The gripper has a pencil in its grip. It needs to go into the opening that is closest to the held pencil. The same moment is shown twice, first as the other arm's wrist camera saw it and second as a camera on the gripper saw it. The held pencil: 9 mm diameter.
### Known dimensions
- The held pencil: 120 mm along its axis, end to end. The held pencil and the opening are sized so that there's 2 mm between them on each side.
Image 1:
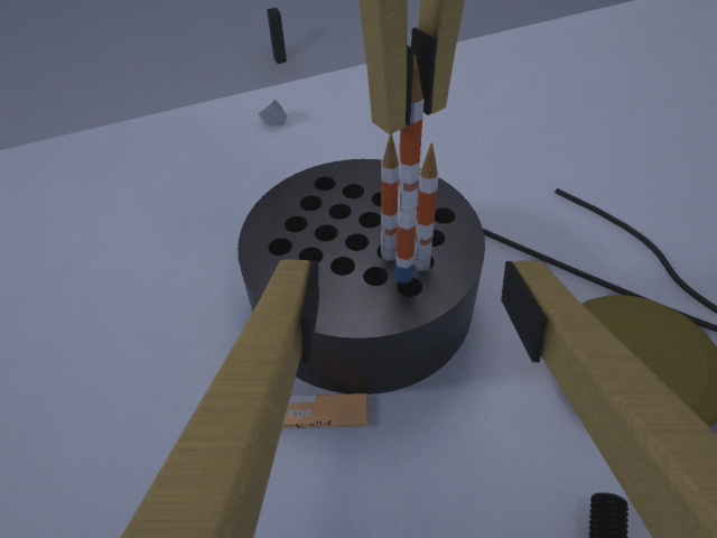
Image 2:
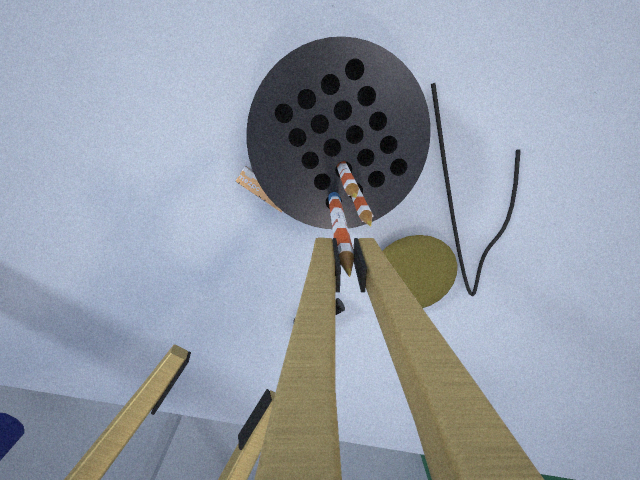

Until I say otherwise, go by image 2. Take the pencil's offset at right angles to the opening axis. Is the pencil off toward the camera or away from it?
toward
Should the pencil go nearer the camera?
No
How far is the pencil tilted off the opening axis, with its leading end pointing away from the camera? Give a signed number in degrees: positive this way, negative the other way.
0
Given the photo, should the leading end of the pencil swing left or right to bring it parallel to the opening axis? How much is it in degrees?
0°
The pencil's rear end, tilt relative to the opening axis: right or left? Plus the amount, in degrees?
0°
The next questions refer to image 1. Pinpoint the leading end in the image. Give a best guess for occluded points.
(403, 277)
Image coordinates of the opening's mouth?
(409, 286)
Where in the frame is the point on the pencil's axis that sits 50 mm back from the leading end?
(407, 204)
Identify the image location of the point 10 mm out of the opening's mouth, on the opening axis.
(410, 273)
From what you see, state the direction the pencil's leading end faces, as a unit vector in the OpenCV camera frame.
[0.02, 0.66, 0.75]
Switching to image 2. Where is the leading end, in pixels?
(334, 197)
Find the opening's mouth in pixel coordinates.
(333, 202)
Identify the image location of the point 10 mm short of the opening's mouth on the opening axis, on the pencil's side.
(334, 206)
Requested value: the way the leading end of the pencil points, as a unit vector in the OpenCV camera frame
[-0.01, -0.40, 0.92]
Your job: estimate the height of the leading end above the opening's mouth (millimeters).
2.9 mm
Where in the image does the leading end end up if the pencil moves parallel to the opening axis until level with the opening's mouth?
(333, 196)
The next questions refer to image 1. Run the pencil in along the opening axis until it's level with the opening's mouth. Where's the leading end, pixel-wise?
(403, 281)
